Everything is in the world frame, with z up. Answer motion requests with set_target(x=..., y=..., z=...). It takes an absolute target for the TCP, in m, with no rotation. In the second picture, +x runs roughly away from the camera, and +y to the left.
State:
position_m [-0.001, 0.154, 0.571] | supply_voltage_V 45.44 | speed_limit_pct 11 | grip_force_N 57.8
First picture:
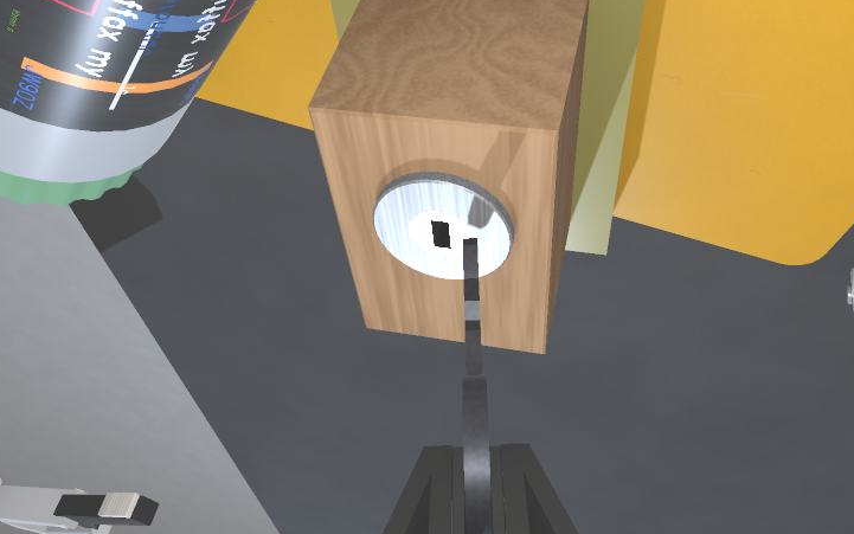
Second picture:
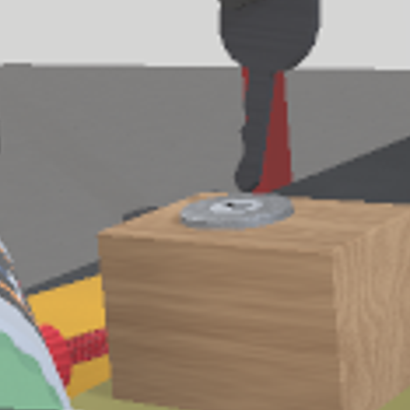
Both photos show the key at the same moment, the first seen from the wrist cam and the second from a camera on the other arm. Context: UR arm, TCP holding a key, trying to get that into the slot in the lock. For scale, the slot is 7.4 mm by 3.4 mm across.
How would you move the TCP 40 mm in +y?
set_target(x=-0.001, y=0.194, z=0.571)
